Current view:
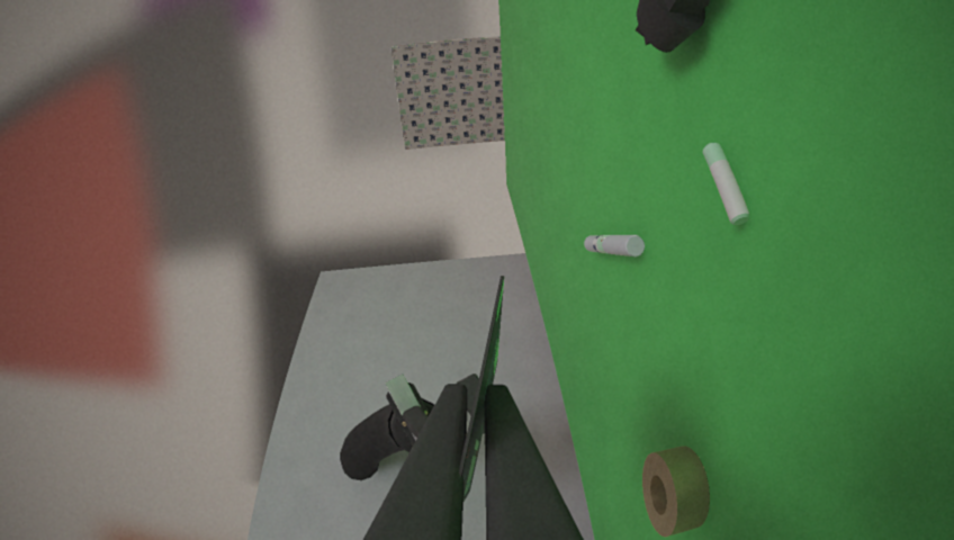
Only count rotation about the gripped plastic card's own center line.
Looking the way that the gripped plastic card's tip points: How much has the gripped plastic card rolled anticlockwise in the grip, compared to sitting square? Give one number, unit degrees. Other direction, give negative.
-11
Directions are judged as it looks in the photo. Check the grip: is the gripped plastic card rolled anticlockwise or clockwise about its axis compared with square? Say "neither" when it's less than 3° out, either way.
Clockwise
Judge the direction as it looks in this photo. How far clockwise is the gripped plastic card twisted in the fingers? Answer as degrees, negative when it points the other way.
11
